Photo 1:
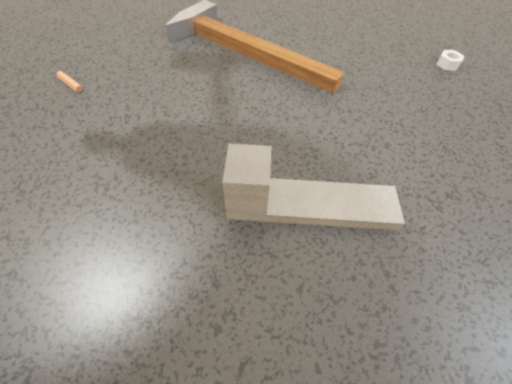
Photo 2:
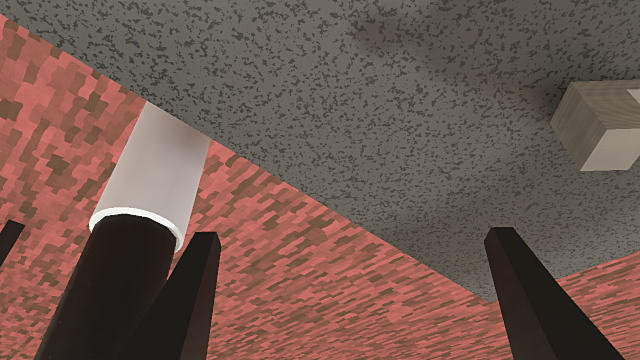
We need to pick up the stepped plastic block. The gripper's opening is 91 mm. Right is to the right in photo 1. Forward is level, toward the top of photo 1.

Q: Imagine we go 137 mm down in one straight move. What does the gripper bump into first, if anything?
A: Nothing
